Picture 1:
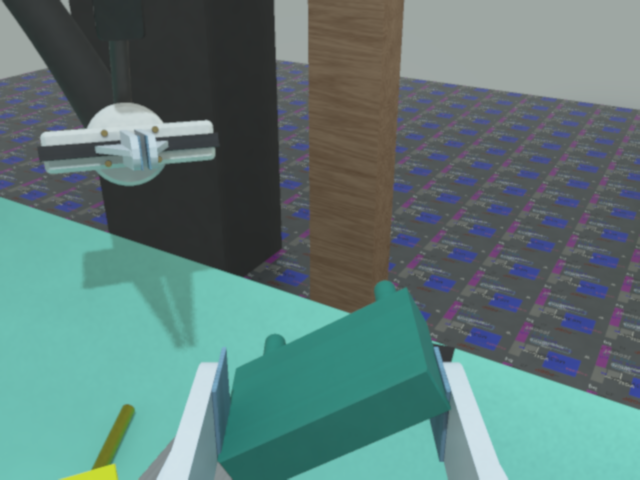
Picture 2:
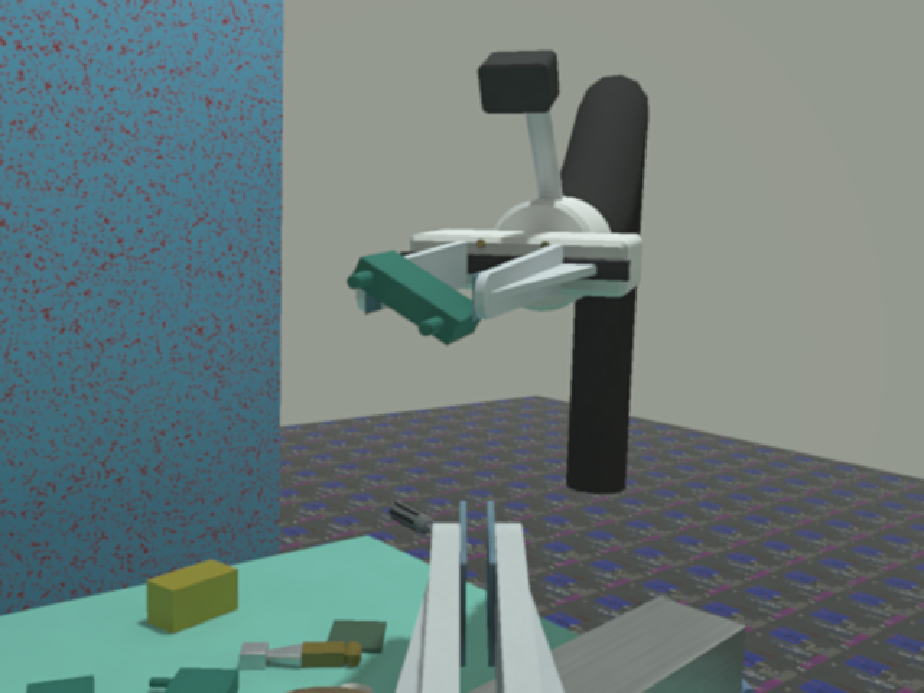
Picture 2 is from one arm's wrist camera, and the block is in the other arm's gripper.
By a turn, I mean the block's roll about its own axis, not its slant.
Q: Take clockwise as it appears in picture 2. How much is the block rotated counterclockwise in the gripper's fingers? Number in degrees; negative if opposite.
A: -29.0
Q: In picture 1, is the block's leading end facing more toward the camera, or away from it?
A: Away
